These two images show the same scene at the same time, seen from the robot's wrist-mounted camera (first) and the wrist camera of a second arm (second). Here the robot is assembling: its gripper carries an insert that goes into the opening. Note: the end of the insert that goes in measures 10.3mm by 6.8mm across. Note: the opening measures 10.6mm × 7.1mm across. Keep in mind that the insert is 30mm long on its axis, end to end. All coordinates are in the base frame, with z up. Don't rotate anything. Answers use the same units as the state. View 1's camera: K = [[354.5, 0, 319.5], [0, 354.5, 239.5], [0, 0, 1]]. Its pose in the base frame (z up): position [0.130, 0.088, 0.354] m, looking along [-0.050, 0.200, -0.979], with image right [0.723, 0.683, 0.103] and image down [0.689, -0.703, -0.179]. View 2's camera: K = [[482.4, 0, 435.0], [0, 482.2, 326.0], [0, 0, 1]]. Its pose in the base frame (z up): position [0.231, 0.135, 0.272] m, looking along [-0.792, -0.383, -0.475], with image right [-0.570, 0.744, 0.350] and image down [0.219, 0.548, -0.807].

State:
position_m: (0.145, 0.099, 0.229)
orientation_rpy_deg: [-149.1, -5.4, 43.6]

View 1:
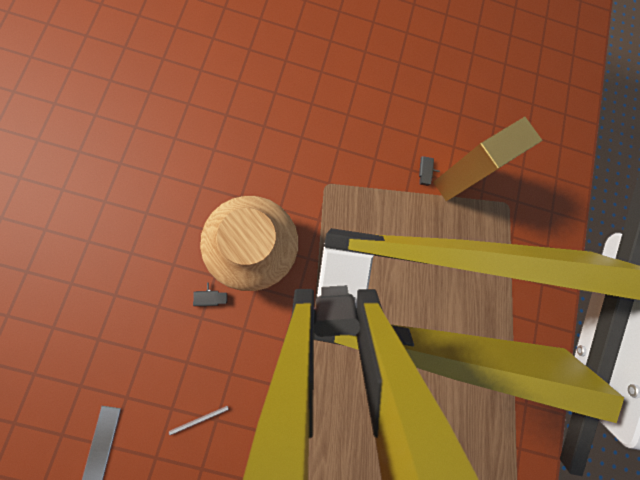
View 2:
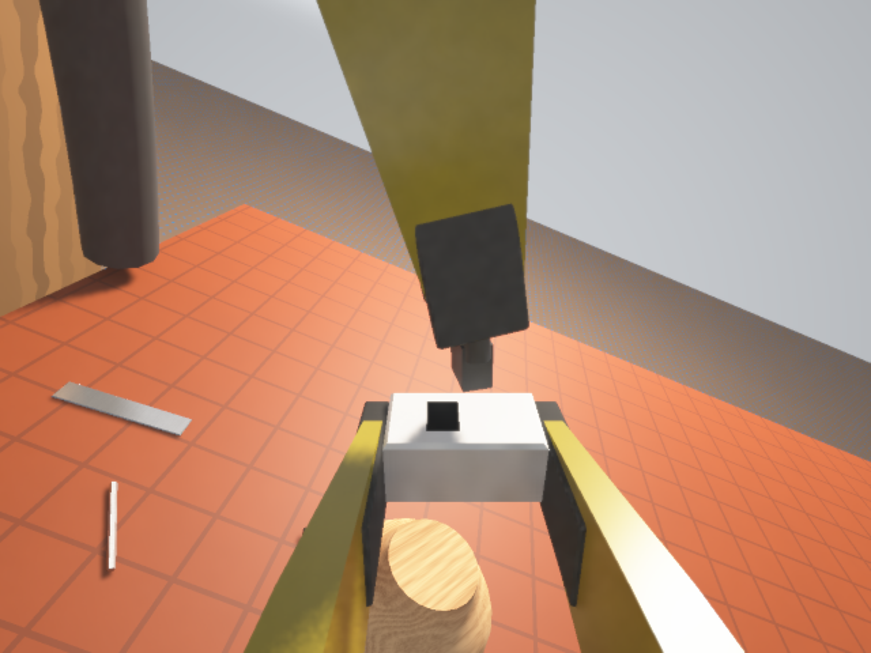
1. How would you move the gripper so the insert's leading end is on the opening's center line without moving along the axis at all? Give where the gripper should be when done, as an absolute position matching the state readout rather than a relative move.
(0.152, 0.097, 0.227)
